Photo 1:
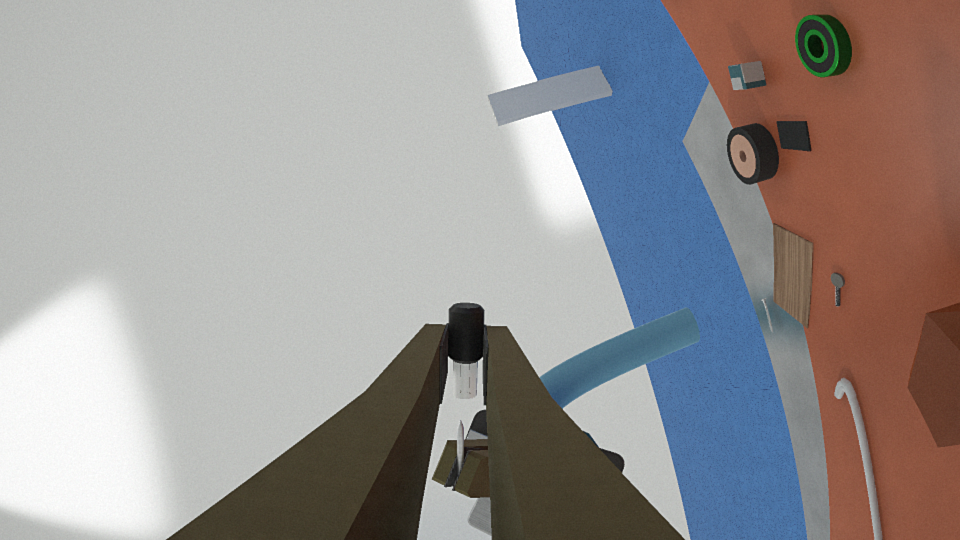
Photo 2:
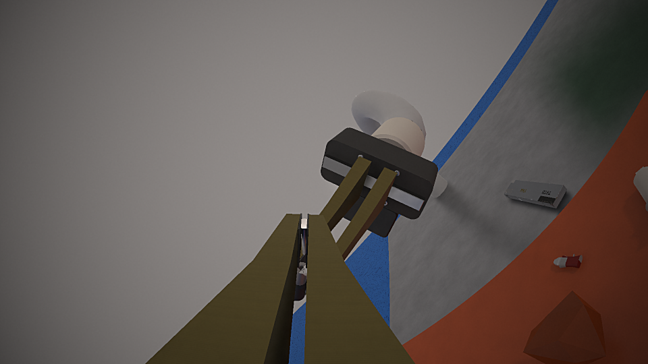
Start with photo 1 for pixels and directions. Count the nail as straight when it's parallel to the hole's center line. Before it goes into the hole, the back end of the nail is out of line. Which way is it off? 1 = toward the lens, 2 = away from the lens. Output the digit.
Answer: 2
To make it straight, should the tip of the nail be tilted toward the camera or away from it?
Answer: The tip should be tilted 15° away from the camera.
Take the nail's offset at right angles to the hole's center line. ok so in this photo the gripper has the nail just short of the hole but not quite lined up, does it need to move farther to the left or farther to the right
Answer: farther to the right
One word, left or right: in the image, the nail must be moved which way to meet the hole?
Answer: right
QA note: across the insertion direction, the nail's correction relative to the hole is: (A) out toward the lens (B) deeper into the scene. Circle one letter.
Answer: B
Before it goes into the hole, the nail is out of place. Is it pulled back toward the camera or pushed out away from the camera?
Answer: Pulled back
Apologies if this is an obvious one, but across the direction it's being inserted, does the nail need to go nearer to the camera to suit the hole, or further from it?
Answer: further
